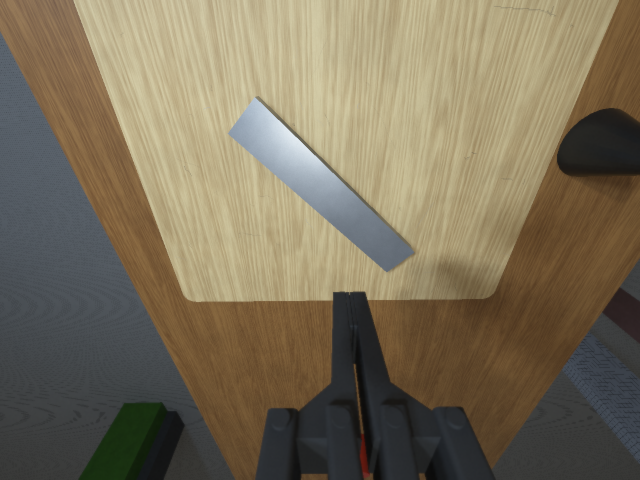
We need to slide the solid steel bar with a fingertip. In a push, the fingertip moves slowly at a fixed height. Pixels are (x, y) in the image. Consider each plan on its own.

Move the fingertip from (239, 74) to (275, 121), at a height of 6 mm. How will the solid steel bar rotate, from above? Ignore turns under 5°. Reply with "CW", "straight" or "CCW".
straight

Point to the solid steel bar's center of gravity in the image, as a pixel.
(332, 197)

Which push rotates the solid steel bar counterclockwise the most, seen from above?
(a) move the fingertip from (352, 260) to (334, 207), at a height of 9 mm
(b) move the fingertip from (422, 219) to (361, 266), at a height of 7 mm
(a)

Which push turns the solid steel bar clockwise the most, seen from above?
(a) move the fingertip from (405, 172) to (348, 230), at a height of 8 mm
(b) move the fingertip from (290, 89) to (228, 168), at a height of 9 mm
(a)
